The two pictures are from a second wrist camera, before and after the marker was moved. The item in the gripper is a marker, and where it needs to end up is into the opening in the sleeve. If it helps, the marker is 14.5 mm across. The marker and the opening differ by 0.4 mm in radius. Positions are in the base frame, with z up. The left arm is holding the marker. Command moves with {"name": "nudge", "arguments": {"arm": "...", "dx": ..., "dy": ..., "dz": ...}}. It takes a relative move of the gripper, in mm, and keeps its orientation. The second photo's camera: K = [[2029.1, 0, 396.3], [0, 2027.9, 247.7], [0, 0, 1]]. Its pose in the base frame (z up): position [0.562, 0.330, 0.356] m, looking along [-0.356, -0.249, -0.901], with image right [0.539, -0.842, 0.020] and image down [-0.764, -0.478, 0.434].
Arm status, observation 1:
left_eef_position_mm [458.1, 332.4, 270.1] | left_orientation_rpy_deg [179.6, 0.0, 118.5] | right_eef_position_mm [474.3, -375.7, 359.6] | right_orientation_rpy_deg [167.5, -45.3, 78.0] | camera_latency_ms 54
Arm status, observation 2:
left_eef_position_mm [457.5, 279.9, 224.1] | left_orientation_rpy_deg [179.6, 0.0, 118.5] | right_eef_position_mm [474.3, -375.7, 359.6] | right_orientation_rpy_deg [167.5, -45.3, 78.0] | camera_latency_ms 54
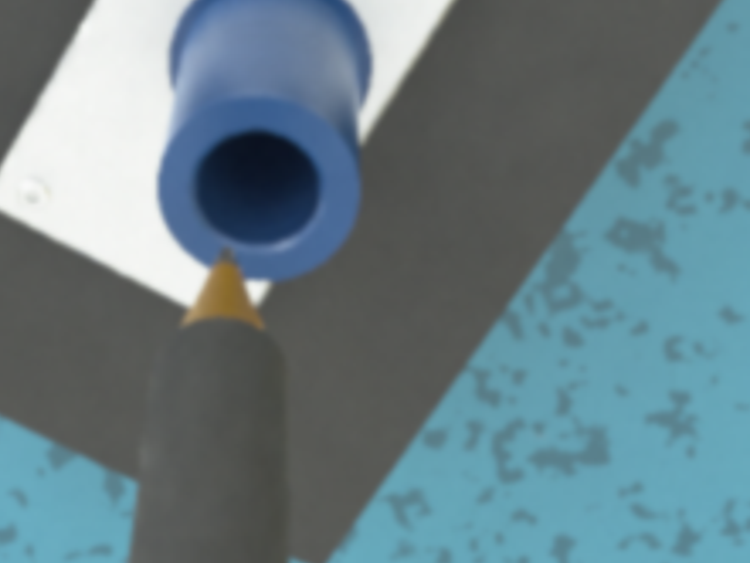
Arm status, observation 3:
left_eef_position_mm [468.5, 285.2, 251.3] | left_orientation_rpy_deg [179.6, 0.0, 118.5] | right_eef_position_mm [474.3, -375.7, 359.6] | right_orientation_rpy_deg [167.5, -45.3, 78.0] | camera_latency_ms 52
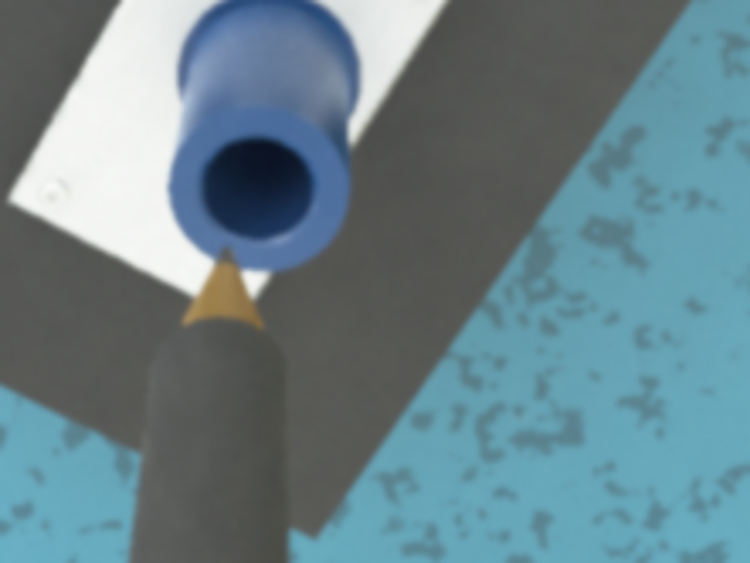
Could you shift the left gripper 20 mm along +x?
{"name": "nudge", "arguments": {"arm": "left", "dx": 20.0, "dy": 0.0, "dz": 0.0}}

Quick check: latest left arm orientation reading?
[179.6, 0.0, 118.5]

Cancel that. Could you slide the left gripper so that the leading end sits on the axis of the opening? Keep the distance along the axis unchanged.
{"name": "nudge", "arguments": {"arm": "left", "dx": -3.0, "dy": -4.7, "dz": 0.0}}
